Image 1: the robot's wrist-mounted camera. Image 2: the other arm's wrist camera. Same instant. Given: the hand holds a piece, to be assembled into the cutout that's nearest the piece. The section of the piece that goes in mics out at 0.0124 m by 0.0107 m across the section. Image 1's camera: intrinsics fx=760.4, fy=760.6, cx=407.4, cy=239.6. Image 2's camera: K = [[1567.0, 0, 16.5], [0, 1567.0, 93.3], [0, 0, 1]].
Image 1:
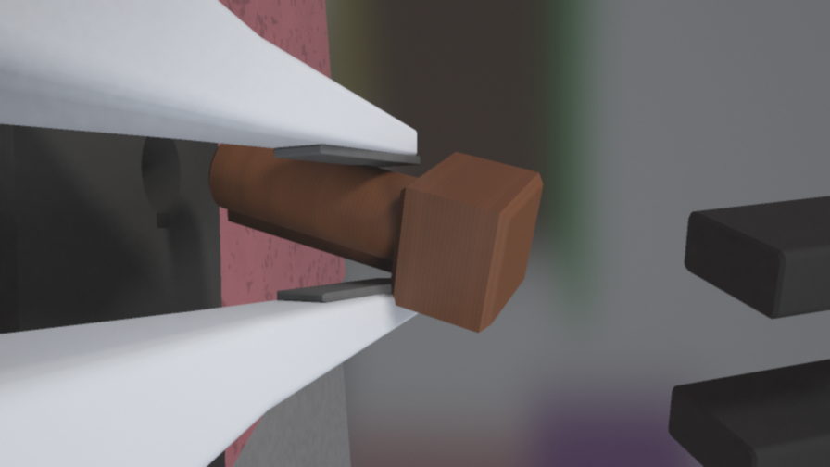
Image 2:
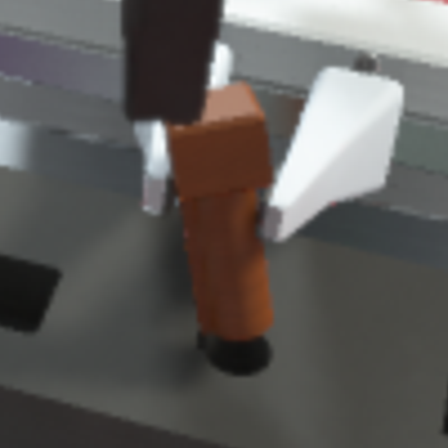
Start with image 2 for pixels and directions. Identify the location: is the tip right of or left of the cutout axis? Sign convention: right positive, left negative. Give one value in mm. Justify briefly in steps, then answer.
Tip at (241, 325), cutout at (238, 350)
Gap along the axis ≈ 8.8 mm
Pushed straight in, it lands at (236, 359)
Its miss has a component of 0.2 px left
Scale that way ≈ 5.91 px/mm
Offset = 0.2 / 5.91 = 0.0 mm
=> 0.0
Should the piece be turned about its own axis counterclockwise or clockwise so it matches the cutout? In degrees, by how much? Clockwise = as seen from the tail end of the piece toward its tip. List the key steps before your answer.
Across its tip, its midline runs from (209, 331) to (274, 319)
Matched to the cutout, that would run from (209, 324) to (274, 326)
So it's rolled about 22° counterclockwise
=> 22° clockwise
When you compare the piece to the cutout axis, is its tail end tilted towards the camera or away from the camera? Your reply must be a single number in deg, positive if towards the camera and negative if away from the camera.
-15
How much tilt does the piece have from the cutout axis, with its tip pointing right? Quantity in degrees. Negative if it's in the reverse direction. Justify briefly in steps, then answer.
Tip at (241, 325)
30 mm back along its center line: (218, 164)
If it were straight, that would be at (262, 195)
The difference has a component of 49.1 px left
At about 6.41 px/mm, that's 49.1 / 6.41 = 7.7 mm
Its tail end leans asin(7.7 / 30) = 15° that way, so its tip points right
=> 15
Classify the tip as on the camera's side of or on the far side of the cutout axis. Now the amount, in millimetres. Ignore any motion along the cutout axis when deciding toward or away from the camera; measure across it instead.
2.1 mm to the camera's side
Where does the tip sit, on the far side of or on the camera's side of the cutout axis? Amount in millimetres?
2.1 mm to the camera's side
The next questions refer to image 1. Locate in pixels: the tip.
(231, 169)
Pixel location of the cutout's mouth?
(162, 170)
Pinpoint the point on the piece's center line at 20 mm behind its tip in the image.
(362, 207)
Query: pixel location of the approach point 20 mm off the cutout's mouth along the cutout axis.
(308, 167)
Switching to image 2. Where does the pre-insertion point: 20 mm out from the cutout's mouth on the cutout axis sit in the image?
(251, 269)
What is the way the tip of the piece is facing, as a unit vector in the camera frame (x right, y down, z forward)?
[0.18, 0.91, 0.37]
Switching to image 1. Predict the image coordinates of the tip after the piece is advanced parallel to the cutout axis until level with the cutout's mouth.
(169, 170)
